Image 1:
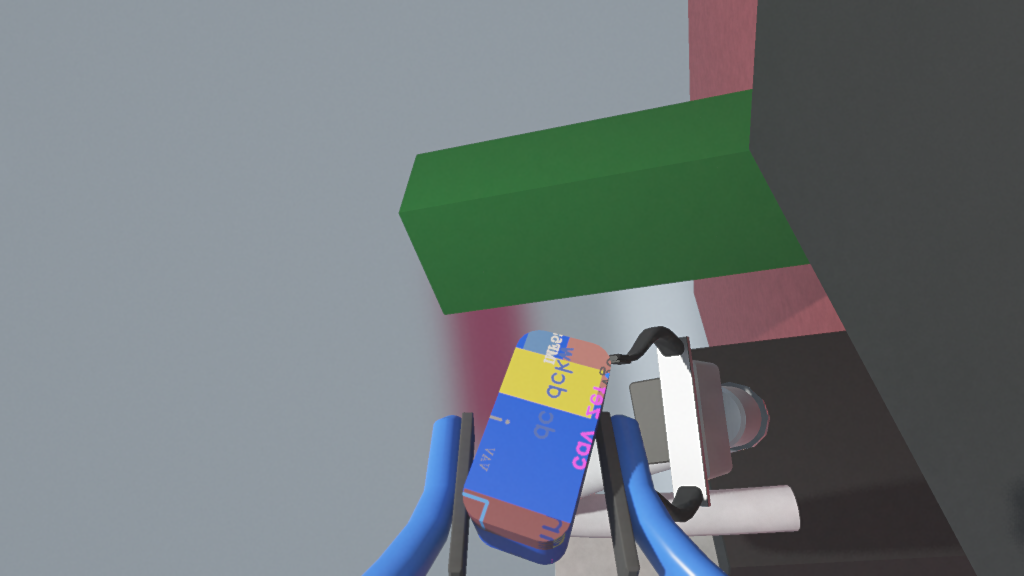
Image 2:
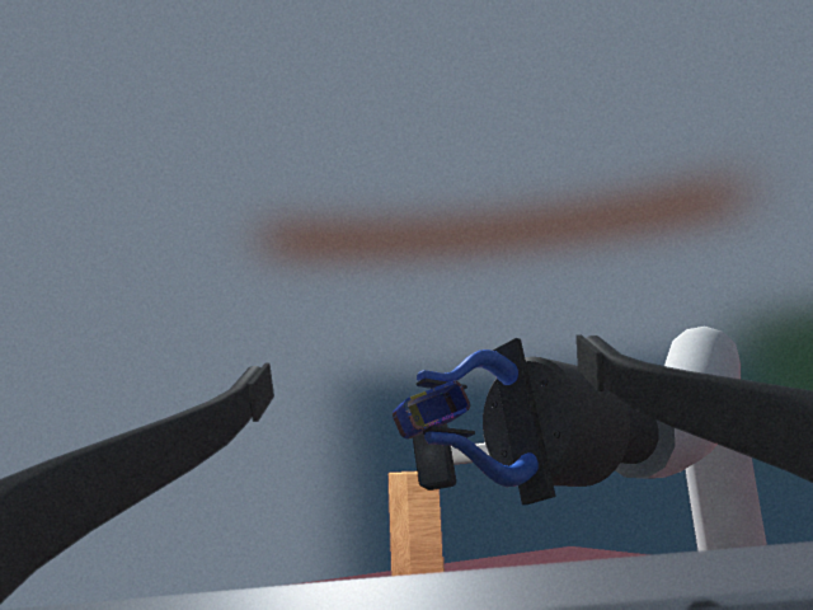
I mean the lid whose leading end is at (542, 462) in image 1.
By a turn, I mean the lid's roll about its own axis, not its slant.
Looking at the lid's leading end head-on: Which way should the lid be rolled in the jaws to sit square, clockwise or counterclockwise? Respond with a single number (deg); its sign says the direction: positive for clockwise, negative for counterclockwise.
19
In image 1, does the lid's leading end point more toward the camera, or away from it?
away
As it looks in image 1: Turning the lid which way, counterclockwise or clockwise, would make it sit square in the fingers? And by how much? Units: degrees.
counterclockwise, 19°
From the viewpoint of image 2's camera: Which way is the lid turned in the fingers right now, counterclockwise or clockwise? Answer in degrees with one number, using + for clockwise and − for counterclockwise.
-19
